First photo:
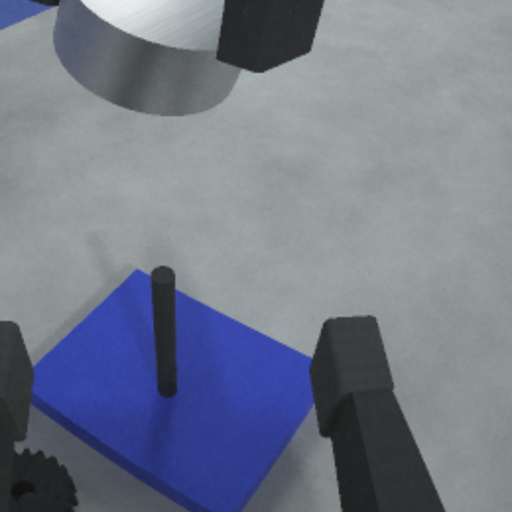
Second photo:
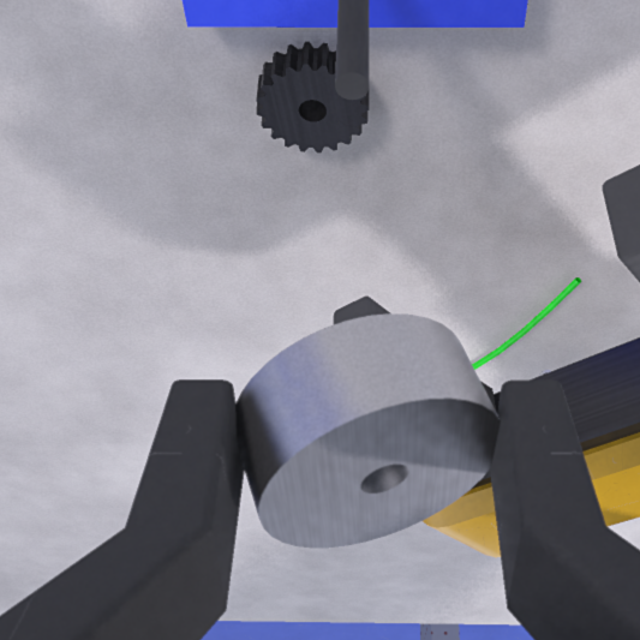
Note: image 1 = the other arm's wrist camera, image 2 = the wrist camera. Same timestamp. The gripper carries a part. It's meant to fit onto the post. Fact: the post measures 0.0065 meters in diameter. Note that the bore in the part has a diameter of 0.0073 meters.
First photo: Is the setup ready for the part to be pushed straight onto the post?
No. Tilt the part's back end 16.0° left and 10.8° to the far side, pivoting on its leading end. Move the part 1.8 mm right and 3.1 mm to the far side. Then push it straight on.
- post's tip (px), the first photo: (162, 274)
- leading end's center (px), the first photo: (146, 50)
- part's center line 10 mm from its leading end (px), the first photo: (160, 9)
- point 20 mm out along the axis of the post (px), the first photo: (160, 219)
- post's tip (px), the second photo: (352, 86)
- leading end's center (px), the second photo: (351, 395)
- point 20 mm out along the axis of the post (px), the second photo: (350, 159)
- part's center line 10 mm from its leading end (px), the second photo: (372, 448)
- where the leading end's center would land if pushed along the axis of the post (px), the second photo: (355, 101)
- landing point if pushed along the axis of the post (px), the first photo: (156, 283)
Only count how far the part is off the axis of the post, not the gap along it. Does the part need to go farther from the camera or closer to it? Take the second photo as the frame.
Closer to the camera, by 3.5 mm.
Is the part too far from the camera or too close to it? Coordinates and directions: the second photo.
Too far from the camera, by 3.5 mm.
